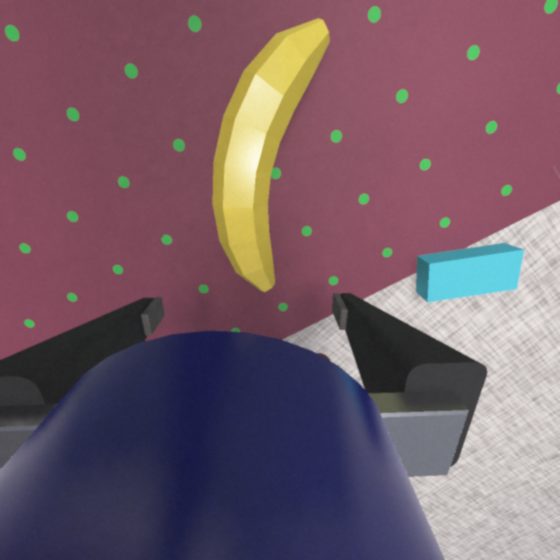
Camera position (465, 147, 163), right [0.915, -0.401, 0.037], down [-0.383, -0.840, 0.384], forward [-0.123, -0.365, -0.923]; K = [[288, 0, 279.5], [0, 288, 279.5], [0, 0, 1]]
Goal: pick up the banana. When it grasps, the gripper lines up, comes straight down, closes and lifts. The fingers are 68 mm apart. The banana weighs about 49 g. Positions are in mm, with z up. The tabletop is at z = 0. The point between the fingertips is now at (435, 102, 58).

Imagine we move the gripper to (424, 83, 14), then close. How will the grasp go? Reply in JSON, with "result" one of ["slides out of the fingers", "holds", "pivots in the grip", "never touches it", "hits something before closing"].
{"result": "never touches it"}
